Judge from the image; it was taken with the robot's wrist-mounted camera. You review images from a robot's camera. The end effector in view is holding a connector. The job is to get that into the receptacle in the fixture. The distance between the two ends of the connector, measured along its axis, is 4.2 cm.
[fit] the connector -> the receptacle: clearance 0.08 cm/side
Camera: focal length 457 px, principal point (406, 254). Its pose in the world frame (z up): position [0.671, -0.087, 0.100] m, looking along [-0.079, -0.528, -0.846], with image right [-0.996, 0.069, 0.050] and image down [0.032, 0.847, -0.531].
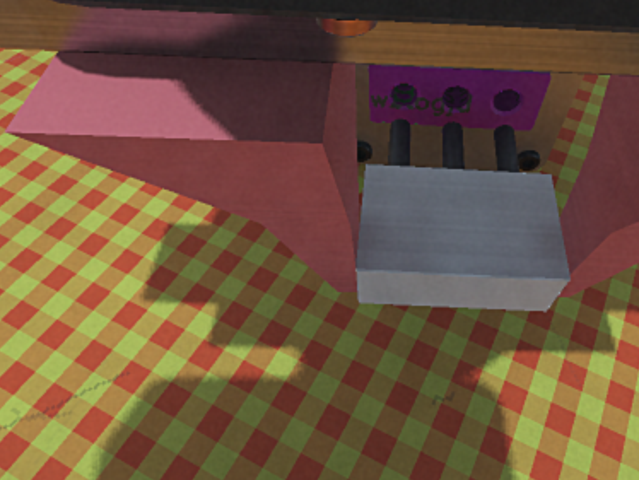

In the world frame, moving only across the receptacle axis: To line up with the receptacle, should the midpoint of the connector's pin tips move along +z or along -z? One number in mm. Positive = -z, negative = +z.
-3.3
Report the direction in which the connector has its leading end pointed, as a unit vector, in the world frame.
[-0.09, -1.00, 0.01]
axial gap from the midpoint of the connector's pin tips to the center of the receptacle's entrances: 6.3 mm
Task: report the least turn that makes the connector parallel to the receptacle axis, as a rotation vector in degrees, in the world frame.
[1, 0, 0]
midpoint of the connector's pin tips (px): (452, 129)
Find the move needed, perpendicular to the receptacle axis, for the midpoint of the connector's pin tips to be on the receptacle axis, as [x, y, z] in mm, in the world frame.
[-0.6, 0.1, 3.3]
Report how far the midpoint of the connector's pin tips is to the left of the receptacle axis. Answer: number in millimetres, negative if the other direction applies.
1.1
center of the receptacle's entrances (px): (455, 99)
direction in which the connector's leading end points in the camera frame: [0.03, -0.85, 0.52]
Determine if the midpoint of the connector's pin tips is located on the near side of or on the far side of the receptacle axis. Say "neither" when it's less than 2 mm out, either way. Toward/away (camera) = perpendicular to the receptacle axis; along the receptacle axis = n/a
far side
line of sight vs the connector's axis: 43°
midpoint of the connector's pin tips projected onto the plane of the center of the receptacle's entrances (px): (451, 111)
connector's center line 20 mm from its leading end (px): (454, 197)
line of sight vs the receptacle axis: 39°
